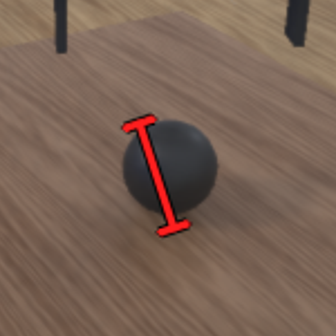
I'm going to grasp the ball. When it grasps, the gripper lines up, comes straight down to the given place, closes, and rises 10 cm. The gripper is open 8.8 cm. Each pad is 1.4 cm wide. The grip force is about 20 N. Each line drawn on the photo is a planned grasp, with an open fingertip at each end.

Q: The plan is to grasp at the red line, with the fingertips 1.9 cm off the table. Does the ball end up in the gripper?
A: Yes.
